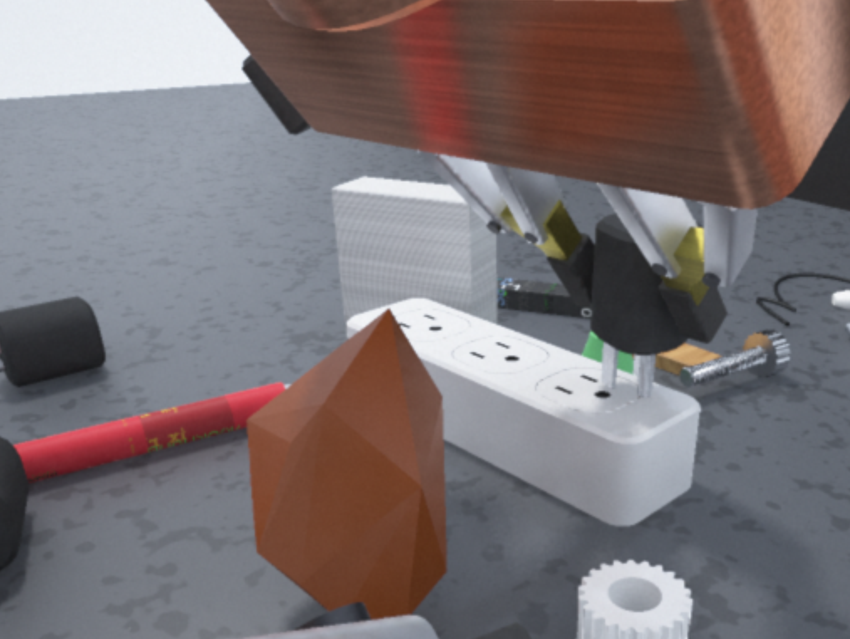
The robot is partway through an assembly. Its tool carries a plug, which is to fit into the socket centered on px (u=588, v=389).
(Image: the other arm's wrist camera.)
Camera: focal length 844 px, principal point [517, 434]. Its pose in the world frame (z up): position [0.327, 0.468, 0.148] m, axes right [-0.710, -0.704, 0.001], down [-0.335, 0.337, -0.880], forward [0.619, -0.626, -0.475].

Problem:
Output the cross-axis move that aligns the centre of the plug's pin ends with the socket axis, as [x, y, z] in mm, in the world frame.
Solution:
[11.7, 8.5, 0.0]
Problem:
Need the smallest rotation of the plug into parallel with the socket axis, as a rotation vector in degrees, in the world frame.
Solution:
[0, 1, 0]
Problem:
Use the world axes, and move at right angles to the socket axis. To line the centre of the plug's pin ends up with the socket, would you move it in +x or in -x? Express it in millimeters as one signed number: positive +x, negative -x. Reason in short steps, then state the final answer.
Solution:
Move right ≈ -14.4 mm, along [-0.79, -0.61, 0.00]
Move away from the camera ≈ 0.4 mm, along [0.61, -0.79, 0.00]
x: -14.4 × -0.79 + 0.4 × 0.61 = 11.6 mm
Final answer: 11.6
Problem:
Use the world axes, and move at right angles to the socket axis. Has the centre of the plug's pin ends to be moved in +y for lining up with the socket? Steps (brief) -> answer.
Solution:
Move right ≈ -14.4 mm, along [-0.79, -0.61, 0.00]
Move away from the camera ≈ 0.4 mm, along [0.61, -0.79, 0.00]
y: -14.4 × -0.61 + 0.4 × -0.79 = 8.5 mm
Final answer: yes
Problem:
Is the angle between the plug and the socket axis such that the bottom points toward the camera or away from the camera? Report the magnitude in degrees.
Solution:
away, 1 deg
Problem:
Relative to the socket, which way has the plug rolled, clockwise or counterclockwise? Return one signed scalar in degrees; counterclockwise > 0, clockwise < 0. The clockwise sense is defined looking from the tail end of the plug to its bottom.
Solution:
-17
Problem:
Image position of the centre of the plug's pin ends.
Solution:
[633, 387]
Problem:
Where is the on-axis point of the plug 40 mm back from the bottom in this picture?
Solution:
[643, 267]
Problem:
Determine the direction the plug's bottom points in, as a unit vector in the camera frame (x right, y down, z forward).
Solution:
[-0.01, 0.87, 0.49]
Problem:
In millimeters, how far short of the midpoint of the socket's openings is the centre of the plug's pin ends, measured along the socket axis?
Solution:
1.4 mm
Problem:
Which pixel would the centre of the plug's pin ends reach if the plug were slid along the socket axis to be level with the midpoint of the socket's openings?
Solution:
[633, 391]
